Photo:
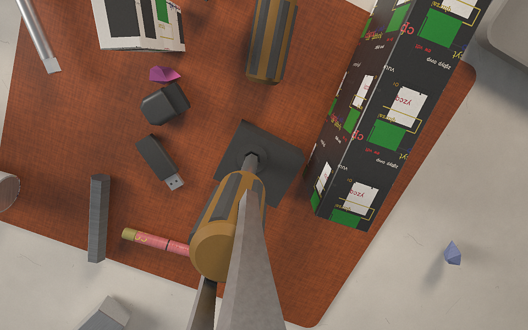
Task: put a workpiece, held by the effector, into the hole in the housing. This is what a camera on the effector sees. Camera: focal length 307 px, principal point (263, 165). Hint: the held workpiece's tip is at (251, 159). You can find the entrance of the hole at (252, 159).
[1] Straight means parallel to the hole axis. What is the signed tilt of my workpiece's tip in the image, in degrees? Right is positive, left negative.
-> 3°
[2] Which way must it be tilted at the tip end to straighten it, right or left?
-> left
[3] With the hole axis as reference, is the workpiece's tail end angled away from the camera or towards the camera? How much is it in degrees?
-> 1° towards
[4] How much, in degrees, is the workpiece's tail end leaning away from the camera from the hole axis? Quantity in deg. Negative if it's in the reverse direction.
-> -1
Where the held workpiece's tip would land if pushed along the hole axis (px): (251, 159)
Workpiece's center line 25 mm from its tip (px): (248, 170)
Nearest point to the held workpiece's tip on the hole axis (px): (251, 159)
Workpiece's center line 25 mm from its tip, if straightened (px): (250, 171)
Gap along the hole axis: 1.3 mm
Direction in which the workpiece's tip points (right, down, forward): [0.05, -0.31, 0.95]
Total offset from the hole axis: 0.1 mm
